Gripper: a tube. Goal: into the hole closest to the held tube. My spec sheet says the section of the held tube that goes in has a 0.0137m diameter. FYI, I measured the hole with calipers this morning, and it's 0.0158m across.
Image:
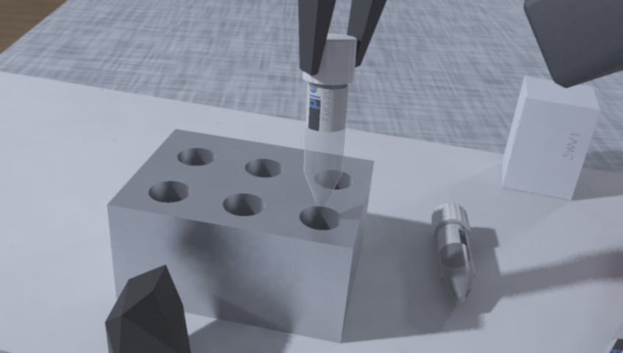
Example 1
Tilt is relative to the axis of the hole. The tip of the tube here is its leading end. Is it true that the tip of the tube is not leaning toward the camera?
No
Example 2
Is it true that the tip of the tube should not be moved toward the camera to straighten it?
Yes
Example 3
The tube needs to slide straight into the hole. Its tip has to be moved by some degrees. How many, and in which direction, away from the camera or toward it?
8 degrees, away from the camera.
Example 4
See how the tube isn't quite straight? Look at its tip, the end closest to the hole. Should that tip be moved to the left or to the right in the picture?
Left
